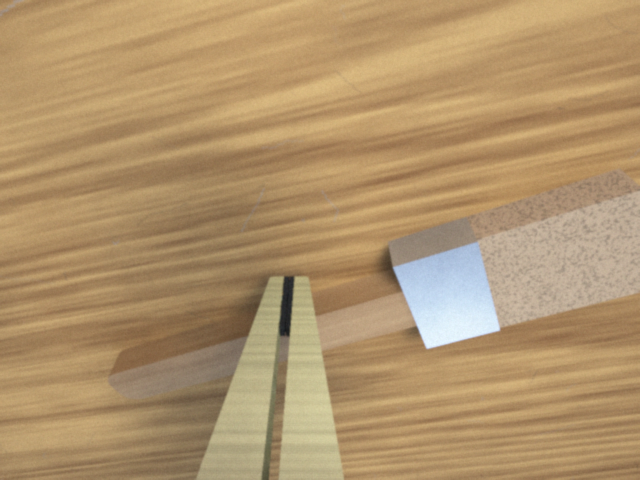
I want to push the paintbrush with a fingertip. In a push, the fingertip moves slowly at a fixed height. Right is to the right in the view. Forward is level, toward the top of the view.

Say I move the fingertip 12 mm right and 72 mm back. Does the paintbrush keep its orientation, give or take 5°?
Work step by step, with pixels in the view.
The push goes from [289, 280] to [324, 403].
In the view, it goes mostly down.
The center of mass is at [389, 302].
The push's line passes left of the center of mass.
Pushing down, left of the center of mass, turns it counterclockwise.
Answer: No.

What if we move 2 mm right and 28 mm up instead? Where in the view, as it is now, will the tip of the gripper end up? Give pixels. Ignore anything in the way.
[290, 346]
